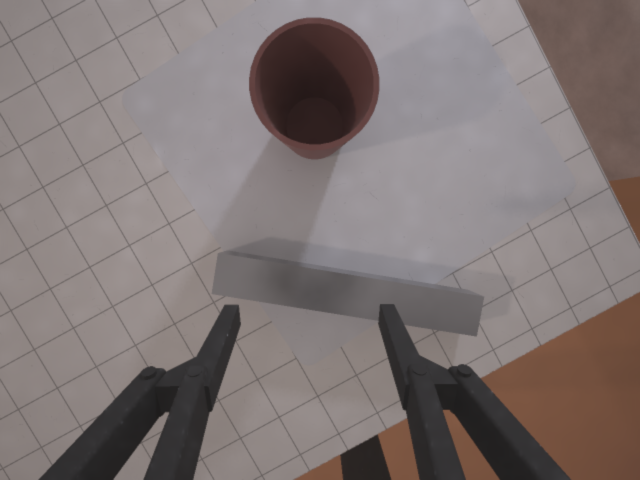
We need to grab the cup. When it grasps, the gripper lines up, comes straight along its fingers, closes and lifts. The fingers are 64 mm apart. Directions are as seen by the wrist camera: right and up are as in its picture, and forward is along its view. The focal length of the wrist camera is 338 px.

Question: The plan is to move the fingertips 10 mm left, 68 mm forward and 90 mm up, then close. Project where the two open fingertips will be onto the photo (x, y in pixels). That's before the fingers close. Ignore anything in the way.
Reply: (249, 156) and (346, 156)

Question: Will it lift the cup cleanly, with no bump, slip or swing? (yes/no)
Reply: no

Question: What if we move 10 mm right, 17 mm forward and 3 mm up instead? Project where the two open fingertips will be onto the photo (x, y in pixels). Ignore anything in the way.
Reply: (267, 301) and (392, 300)

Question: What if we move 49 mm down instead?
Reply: (239, 421) and (379, 420)

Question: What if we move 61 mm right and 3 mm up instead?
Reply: (372, 309) and (510, 308)

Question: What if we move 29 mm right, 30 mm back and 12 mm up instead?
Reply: (298, 300) and (469, 300)

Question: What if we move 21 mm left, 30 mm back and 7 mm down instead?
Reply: (162, 352) and (335, 351)

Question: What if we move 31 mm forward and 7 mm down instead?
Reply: (253, 314) and (369, 314)

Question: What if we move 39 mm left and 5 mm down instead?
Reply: (155, 326) and (294, 326)

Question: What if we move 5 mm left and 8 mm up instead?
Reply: (229, 297) and (368, 297)
